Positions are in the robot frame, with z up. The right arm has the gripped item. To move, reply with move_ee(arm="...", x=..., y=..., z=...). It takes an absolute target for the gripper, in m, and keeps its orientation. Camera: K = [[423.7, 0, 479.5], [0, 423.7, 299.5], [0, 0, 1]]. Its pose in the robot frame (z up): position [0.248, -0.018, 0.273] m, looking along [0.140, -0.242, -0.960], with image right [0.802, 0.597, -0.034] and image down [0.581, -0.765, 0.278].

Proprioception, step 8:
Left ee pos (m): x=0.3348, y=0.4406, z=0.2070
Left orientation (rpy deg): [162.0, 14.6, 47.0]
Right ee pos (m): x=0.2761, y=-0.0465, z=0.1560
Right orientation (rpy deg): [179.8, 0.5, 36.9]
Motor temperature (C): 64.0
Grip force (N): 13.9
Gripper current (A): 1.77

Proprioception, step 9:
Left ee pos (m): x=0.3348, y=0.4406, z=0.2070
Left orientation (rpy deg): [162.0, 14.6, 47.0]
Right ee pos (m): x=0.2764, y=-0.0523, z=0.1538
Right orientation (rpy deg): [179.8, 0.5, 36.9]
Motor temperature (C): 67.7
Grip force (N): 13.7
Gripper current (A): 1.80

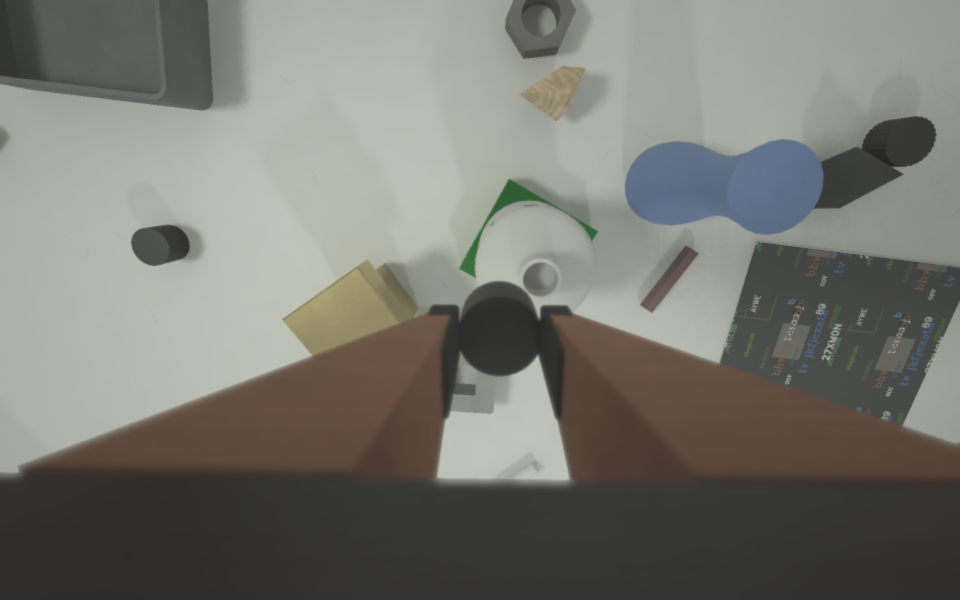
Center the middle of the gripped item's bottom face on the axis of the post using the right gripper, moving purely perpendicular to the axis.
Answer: move_ee(arm="right", x=0.2906, y=-0.0407, z=0.1538)

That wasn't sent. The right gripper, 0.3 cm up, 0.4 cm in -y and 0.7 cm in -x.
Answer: move_ee(arm="right", x=0.2694, y=-0.0563, z=0.1568)

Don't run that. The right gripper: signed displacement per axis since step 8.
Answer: x=0.0003, y=-0.0058, z=-0.0022
